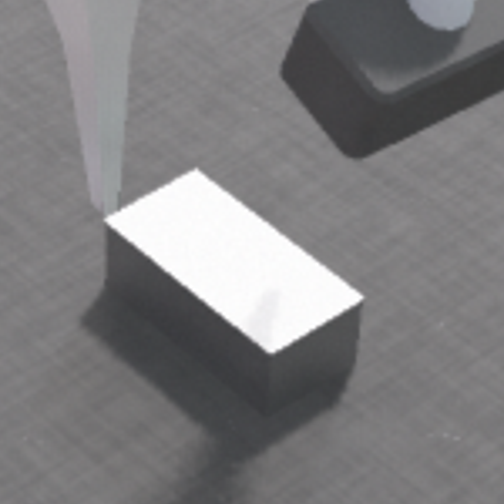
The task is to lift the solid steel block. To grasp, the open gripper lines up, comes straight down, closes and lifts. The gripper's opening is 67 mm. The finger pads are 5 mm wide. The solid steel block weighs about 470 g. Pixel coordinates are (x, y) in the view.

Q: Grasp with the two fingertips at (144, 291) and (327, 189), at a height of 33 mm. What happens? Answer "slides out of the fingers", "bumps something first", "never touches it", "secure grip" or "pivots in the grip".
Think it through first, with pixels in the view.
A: Way in: clear.
Between the pads: nothing. They close 7 mm short of it.
Answer: never touches it
